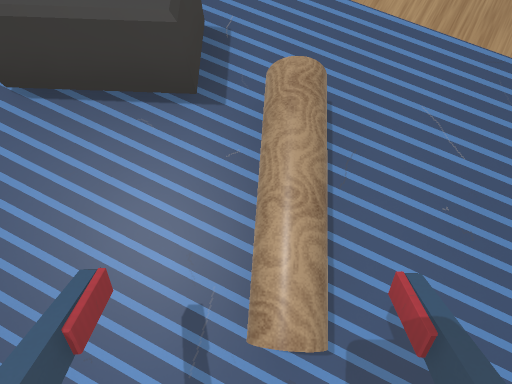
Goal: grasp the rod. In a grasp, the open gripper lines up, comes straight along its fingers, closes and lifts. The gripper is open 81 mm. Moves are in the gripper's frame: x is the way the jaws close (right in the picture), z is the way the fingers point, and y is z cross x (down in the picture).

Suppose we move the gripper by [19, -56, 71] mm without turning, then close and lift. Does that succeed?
No

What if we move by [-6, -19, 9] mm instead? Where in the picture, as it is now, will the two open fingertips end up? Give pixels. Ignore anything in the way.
[87, 207] and [375, 212]

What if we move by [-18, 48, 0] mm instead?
[90, 370] and [309, 372]
